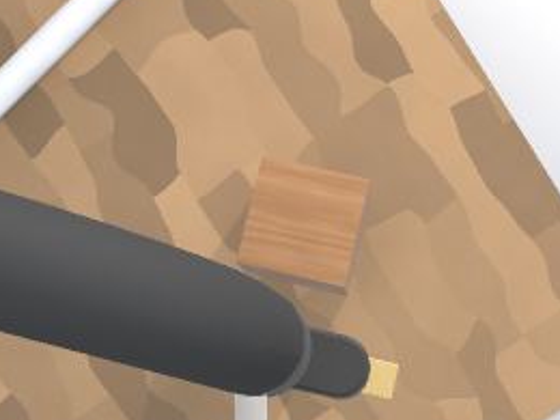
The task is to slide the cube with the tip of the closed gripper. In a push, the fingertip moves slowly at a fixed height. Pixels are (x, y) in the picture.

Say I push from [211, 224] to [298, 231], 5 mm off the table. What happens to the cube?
It slides along with almost no turn.
